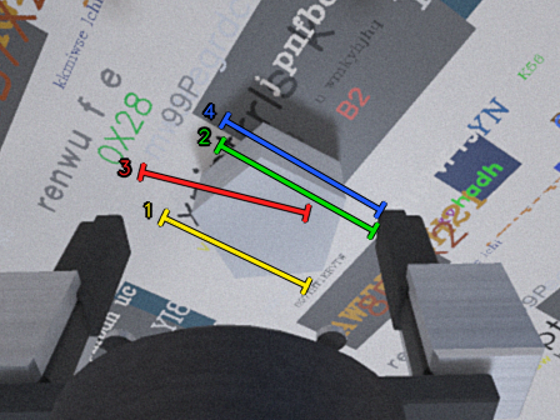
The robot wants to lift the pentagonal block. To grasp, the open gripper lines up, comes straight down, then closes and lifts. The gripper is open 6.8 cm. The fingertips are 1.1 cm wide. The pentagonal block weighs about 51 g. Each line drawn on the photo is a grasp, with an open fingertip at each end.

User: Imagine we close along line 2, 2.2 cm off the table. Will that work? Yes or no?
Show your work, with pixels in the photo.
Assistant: Open fingertips: (220, 145) and (373, 230)
Way in: clear.
The fingers overlap it by 0.5 cm from their tips.
Width at the pads: 4.2 cm
Once gripped, the pads press on it about 20° from head-on.
Weight: about 51 g
Center of mass: (272, 206), 1.7 cm horizontally from the middle of where it's gripped
The pads can hold that.
Answer: Yes
